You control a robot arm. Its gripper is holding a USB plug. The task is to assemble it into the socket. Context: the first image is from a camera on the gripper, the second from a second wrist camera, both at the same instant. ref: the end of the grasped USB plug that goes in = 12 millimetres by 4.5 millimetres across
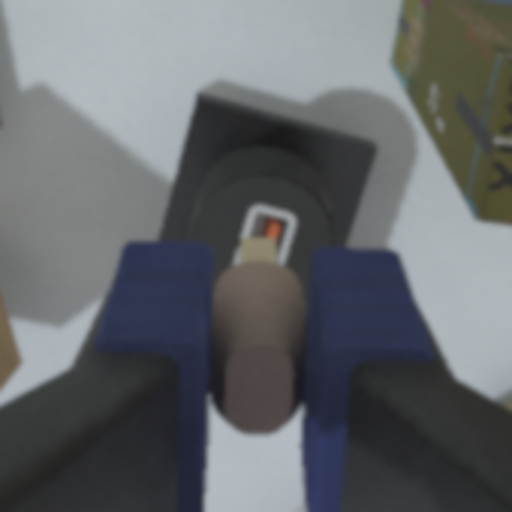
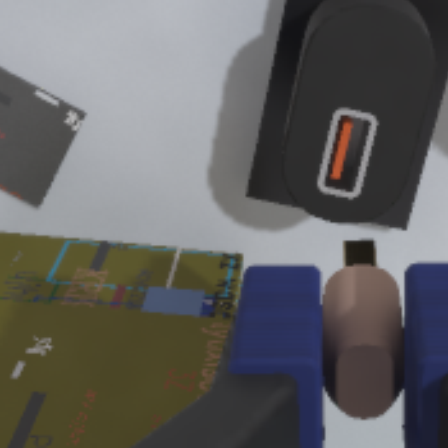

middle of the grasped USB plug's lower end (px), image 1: (256, 282)
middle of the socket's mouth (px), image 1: (261, 253)
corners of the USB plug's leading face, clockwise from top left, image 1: (240, 236), (277, 238), (272, 327), (237, 326)
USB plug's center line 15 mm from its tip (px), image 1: (257, 331)
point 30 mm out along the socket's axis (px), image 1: (264, 334)
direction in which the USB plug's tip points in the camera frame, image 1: [-0.04, -0.38, 0.92]
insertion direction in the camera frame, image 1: [-0.04, -0.38, 0.92]
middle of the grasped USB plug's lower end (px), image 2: (359, 278)
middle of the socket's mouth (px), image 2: (347, 153)
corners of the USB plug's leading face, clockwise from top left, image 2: (343, 239), (375, 239), (374, 315), (343, 316)
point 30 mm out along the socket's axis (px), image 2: (349, 222)
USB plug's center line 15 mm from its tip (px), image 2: (361, 326)
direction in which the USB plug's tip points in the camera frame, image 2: [-0.01, -0.45, 0.89]
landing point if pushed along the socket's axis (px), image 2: (354, 198)
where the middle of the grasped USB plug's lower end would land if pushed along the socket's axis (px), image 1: (255, 204)
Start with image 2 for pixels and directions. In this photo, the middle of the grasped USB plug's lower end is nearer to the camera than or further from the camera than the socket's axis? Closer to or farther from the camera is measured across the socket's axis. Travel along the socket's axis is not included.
further
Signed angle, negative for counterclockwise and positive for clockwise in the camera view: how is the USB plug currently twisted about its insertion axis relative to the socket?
-13.5°
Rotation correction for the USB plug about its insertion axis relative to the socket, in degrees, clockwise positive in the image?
+13.5
